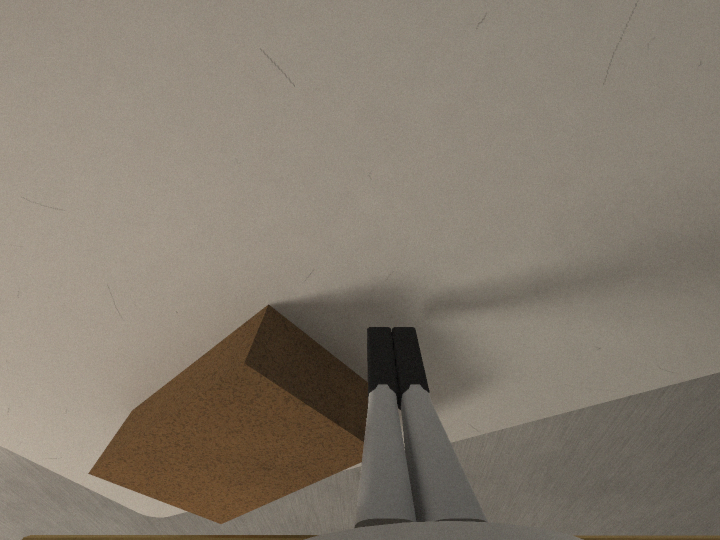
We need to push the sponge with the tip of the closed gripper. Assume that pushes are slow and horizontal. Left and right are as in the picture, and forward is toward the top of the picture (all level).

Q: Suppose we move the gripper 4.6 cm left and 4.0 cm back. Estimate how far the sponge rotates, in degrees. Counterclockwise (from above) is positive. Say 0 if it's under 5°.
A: 0

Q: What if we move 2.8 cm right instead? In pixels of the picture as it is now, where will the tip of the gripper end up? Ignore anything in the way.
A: (477, 335)

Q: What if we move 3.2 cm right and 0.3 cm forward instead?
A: (491, 330)

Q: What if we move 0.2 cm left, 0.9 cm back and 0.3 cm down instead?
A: (382, 348)

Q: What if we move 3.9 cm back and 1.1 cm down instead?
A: (383, 386)
